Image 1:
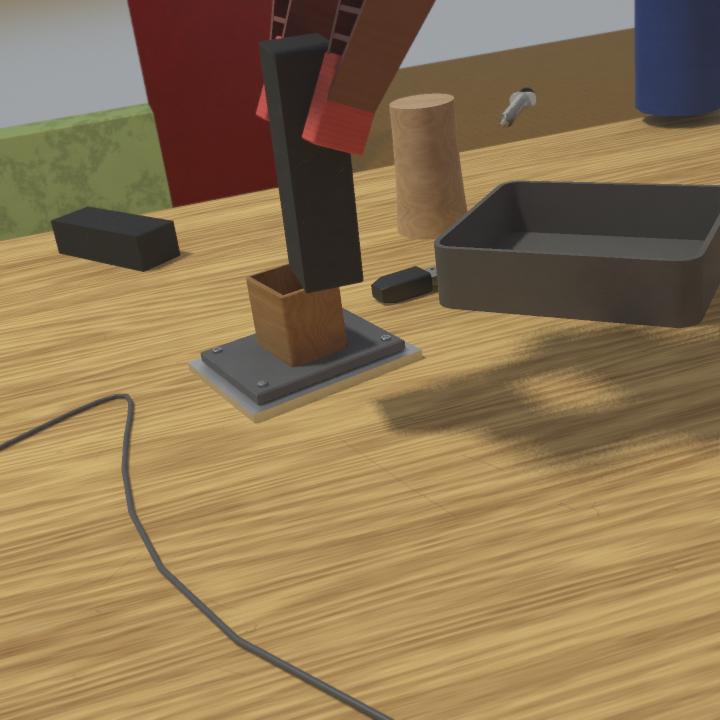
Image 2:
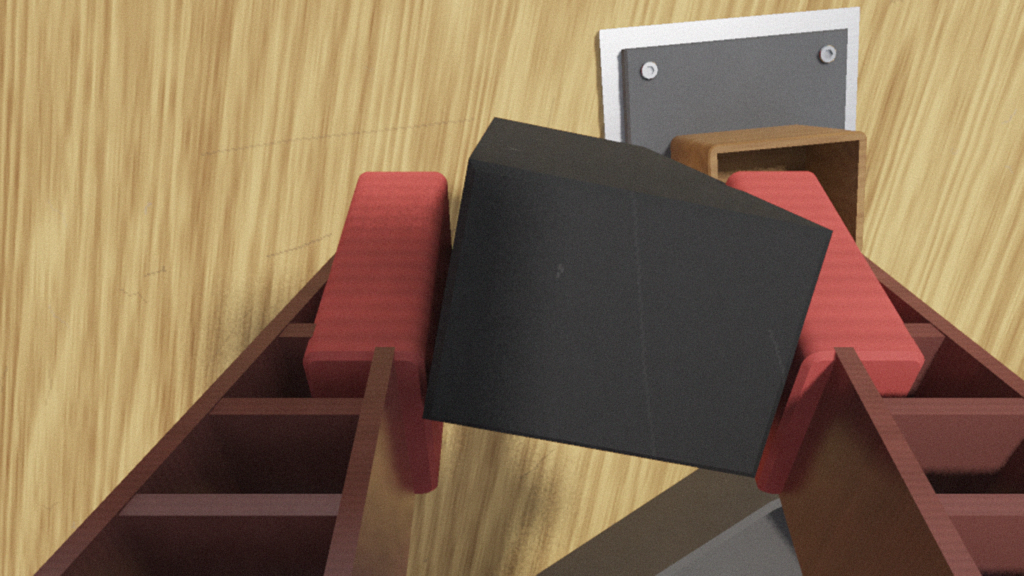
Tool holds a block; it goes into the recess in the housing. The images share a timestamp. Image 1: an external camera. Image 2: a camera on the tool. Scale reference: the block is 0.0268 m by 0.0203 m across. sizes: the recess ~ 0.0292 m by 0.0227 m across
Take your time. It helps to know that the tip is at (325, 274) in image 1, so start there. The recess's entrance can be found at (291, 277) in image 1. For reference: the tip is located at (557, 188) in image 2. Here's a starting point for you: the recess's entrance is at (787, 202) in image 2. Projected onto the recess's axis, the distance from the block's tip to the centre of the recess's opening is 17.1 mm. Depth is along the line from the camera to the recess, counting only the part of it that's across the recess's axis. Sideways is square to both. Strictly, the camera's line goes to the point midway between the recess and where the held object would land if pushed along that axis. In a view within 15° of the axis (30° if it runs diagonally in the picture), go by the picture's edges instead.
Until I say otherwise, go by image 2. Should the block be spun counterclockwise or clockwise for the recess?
Counterclockwise

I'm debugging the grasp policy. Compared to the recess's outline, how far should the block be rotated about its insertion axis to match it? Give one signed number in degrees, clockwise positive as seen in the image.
-16°

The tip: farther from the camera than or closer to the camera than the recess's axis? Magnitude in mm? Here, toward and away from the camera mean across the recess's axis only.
47 mm closer

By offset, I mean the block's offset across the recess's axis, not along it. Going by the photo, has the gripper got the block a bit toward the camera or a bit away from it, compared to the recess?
A bit toward the camera, 47 mm.

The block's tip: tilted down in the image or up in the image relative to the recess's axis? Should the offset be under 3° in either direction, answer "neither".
neither

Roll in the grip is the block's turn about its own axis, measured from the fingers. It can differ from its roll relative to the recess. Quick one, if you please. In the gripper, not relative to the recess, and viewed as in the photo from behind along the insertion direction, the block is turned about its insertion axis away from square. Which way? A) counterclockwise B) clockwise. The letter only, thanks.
B

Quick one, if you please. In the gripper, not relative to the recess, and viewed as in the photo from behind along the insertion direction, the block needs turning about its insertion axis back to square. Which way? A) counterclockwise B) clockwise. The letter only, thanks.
A

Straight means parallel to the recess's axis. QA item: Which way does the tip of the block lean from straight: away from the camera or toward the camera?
The tip leans 2° away from the camera.

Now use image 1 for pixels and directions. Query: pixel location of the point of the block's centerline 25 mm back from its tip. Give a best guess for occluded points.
(317, 206)

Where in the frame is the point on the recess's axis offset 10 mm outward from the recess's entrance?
(287, 253)

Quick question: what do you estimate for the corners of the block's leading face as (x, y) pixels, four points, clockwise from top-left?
(291, 267), (342, 257), (361, 282), (307, 293)

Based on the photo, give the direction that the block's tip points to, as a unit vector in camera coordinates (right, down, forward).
[0.09, 0.88, 0.46]

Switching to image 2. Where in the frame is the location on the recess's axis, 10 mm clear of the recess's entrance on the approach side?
(809, 209)

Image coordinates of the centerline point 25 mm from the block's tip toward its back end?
(567, 211)

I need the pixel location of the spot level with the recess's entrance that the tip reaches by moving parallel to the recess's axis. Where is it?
(548, 177)

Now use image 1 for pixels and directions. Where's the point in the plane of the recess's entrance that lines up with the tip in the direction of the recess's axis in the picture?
(332, 319)

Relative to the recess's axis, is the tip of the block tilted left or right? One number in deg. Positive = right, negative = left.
-1
